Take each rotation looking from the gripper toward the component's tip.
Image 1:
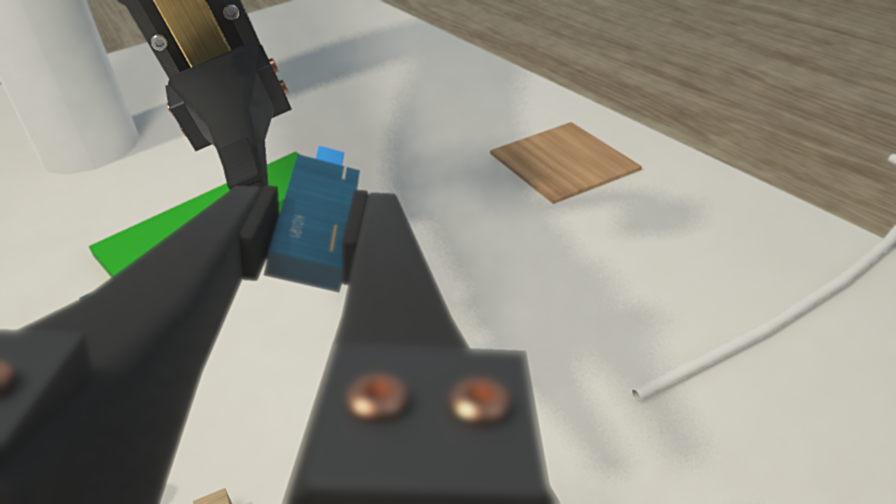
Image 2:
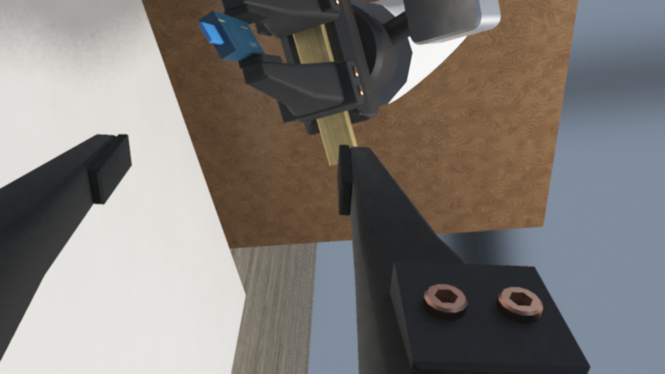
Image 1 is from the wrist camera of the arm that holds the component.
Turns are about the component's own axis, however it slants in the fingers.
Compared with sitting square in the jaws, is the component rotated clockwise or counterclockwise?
clockwise
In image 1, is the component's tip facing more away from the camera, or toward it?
away
